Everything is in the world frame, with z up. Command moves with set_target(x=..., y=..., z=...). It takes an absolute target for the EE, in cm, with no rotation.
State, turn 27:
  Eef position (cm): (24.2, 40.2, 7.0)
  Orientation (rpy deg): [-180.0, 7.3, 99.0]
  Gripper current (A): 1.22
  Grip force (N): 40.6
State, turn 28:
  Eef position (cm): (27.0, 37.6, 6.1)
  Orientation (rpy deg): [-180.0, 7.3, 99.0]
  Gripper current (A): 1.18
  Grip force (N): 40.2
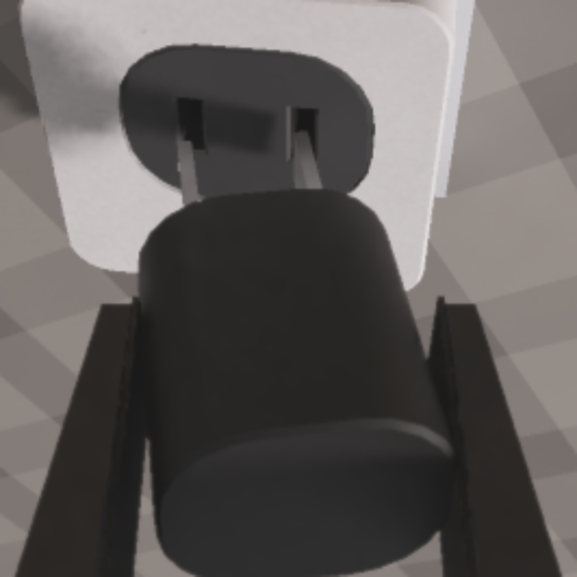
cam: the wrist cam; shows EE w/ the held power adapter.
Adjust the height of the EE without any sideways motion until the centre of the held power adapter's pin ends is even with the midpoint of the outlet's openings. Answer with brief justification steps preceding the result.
Now at (27.0, 37.6, 6.1)
Move by (0.0, 0.0, -0.4)
x: 27.0 + 0.0 = 27.0
y: 37.6 + 0.0 = 37.6
z: 6.1 - 0.4 = 5.7
So: set_target(x=27.0, y=37.6, z=5.7)

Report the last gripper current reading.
1.18 A
